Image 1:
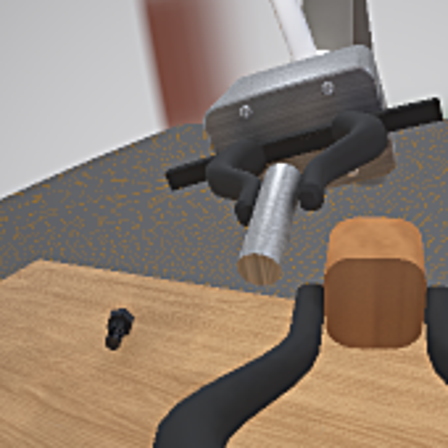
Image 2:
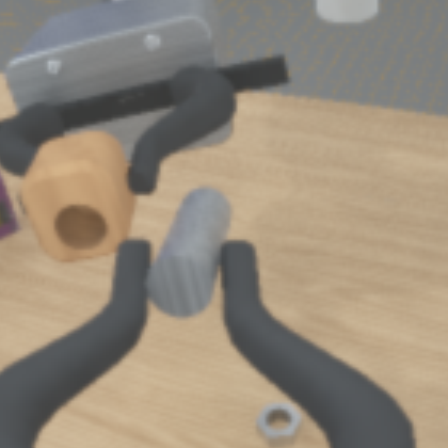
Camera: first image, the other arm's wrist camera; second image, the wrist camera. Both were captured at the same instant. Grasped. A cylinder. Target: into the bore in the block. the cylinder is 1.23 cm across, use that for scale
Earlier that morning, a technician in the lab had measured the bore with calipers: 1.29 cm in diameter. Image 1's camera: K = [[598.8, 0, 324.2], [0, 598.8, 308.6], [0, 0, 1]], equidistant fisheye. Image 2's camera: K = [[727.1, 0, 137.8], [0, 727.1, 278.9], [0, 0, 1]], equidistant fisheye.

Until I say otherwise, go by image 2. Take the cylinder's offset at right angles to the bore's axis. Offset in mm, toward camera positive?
11.5 mm
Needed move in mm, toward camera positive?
-11.5 mm
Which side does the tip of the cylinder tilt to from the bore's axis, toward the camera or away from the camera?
Away
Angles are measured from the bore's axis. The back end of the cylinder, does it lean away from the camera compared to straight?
No
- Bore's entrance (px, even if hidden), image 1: x=371, y=268
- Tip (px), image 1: x=258, y=270
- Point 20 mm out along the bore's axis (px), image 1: x=372, y=230
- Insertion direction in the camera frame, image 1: [-0.08, 0.61, -0.79]
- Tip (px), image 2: x=205, y=212
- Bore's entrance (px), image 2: x=80, y=227
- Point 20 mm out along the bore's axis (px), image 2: x=65, y=273
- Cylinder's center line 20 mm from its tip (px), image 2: x=194, y=244
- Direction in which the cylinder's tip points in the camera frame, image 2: [0.20, -0.41, 0.89]
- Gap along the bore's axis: 1.3 mm
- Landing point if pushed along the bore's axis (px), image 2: x=205, y=209
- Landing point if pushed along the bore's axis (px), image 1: x=257, y=272
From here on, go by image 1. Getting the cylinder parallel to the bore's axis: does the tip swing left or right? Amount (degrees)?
0.8° right
